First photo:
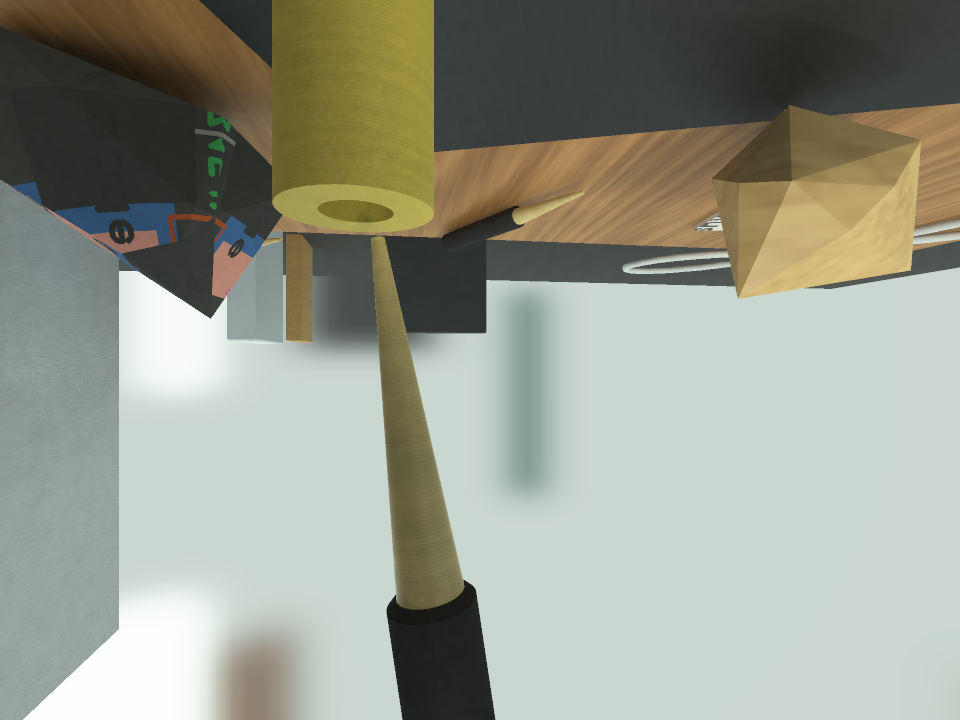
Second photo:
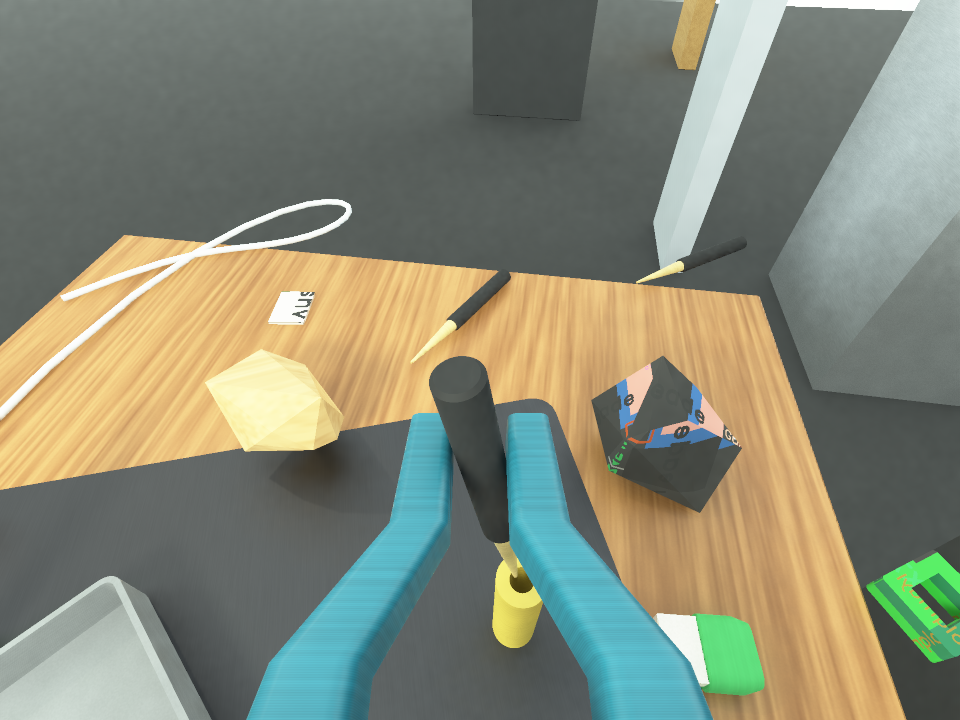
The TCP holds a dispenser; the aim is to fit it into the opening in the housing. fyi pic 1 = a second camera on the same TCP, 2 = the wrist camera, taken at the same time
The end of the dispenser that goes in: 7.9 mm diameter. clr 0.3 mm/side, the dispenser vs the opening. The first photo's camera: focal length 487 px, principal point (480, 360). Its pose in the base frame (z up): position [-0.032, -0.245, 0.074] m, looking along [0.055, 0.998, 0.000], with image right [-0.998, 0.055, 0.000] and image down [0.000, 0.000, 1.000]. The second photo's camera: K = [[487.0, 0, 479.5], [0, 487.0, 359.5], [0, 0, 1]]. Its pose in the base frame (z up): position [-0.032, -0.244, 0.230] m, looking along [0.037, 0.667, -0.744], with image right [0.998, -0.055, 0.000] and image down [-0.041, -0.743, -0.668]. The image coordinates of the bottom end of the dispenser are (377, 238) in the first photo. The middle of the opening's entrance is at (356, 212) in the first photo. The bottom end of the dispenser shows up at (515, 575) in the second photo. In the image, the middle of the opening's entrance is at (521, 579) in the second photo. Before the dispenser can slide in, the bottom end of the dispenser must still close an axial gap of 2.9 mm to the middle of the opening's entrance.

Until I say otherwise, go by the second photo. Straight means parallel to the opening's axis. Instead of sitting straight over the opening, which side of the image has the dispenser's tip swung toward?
Right

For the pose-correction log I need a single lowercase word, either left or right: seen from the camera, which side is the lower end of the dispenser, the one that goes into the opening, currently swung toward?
right

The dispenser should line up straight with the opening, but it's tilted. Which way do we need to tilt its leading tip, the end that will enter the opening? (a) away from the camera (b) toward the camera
b

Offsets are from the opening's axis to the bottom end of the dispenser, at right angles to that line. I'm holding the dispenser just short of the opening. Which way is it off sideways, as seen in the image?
Left.
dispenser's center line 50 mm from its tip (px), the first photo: (441, 666)
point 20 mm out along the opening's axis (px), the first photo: (356, 386)
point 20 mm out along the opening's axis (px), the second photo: (526, 558)
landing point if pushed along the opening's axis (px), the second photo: (514, 577)
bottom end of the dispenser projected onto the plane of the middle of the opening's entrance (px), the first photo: (377, 213)

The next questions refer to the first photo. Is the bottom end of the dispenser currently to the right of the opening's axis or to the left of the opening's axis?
right

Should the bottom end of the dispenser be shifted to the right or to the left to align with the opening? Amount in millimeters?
left, 2 mm
